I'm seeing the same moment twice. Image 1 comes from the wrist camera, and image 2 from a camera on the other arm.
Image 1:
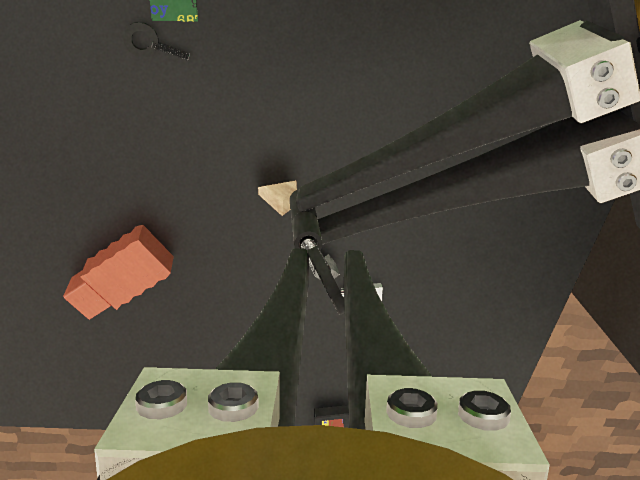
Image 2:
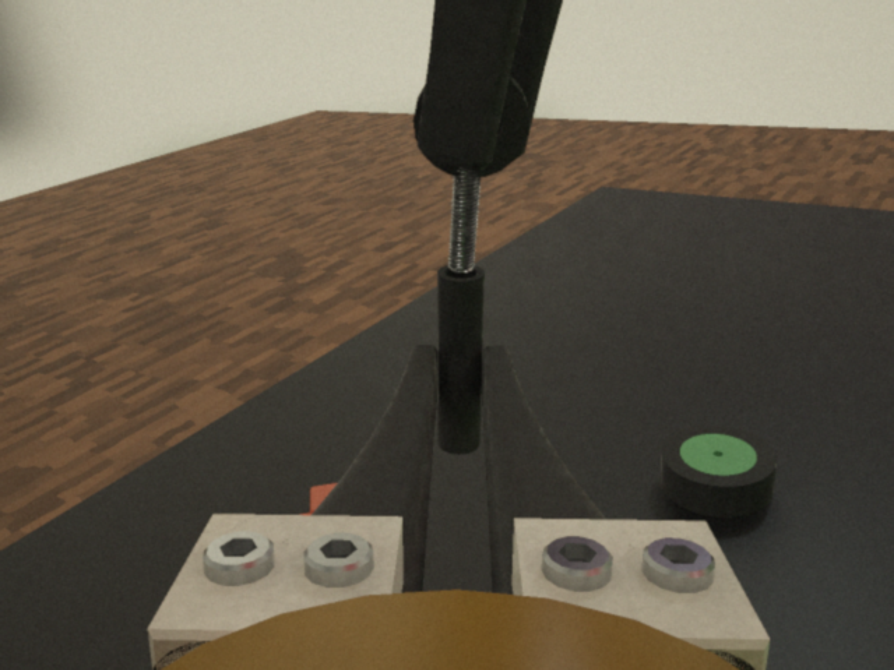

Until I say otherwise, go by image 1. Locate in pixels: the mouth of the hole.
(308, 244)
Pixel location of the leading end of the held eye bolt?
(308, 246)
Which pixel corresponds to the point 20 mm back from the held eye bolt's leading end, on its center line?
(321, 269)
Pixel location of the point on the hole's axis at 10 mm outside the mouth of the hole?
(310, 258)
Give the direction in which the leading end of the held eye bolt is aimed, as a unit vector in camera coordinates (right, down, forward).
[-0.20, -0.32, 0.93]
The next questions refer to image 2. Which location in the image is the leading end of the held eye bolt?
(461, 266)
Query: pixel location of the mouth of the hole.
(460, 272)
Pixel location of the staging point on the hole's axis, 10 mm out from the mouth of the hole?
(461, 221)
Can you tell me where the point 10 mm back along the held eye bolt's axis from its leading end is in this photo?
(464, 219)
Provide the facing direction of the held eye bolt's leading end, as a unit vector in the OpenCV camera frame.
[-0.05, 0.82, 0.57]
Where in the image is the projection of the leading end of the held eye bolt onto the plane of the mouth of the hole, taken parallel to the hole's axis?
(460, 271)
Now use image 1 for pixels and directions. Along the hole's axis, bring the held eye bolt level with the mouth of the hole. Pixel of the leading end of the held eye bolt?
(307, 244)
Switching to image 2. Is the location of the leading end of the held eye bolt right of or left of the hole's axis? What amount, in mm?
0.0 mm
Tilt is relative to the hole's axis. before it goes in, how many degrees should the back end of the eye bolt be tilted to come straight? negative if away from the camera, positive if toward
-9°
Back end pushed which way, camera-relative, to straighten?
Away from the camera.
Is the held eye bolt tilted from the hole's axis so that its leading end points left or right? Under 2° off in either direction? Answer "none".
left
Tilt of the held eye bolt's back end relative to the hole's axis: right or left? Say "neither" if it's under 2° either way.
right
